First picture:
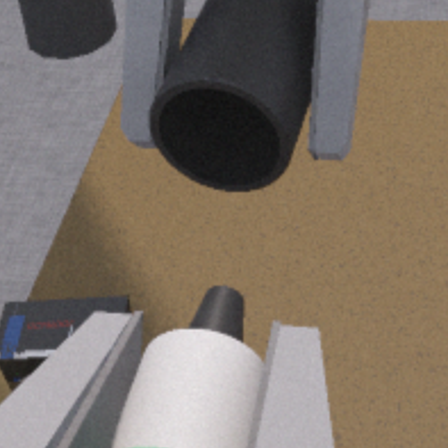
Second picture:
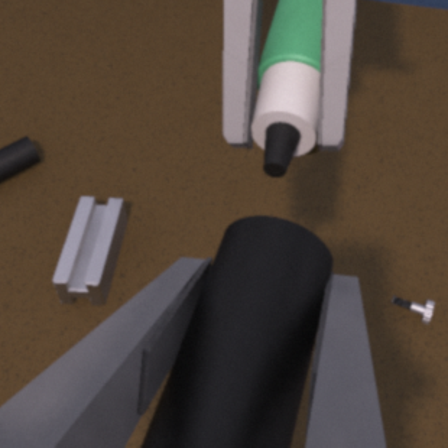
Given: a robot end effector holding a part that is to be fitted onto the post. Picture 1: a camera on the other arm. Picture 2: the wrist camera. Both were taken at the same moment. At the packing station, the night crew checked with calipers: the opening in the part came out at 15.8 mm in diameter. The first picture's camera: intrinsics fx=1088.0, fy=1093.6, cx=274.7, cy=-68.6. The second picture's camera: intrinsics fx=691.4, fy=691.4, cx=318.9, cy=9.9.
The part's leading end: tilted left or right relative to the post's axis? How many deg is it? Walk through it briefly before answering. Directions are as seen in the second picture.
Leading end at (278, 250)
20 mm back along its center line: (240, 372)
If it were straight, that would be at (251, 374)
The difference has a component of 11.7 px left
At about 7.09 px/mm, that's 11.7 / 7.09 = 1.7 mm
Its tail end leans asin(1.7 / 20) = 5° that way, so its leading end points right
Answer: 5 deg right
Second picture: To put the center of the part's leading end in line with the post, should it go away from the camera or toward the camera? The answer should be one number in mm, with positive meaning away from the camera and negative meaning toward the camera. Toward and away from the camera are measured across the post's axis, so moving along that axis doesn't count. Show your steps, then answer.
The second picture: leading end at (278, 250), post at (274, 170)
The first picture: leading end at (218, 138), post at (224, 299)
Let g be the gap along the axis, d the offset away from the second picture's camera, and s the offset to the right in the second picture
s ≈ 3.8 mm
In the second picture it looks 12.3 mm out along the axis: 0.78 g + 0.62 d - 0.01 s = 12.3
In the first picture it looks 18.0 mm out along the axis: 0.79 g - 0.57 d - 0.24 s = 18.0
Solving: g = 20.1 mm, d = -5.4 mm
Answer: +5.4
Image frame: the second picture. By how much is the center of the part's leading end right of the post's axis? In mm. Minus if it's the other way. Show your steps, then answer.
Leading end at (278, 250), post at (274, 170)
Gap along the axis ≈ 20.0 mm
Pushed straight on, it lands at (298, 156)
Its miss has a component of 20.0 px right
Scale that way ≈ 5.29 px/mm
Offset = 20.0 / 5.29 = 3.8 mm
Answer: +3.8
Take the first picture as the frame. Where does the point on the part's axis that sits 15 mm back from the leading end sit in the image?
(250, 62)
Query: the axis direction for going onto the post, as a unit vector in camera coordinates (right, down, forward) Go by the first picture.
[-0.16, 0.52, -0.84]
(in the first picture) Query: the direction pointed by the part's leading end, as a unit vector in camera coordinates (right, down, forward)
[-0.25, 0.52, -0.82]
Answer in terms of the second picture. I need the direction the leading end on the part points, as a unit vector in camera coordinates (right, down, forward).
[0.22, -0.59, 0.78]
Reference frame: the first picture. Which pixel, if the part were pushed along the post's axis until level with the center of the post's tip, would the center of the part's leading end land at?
(180, 264)
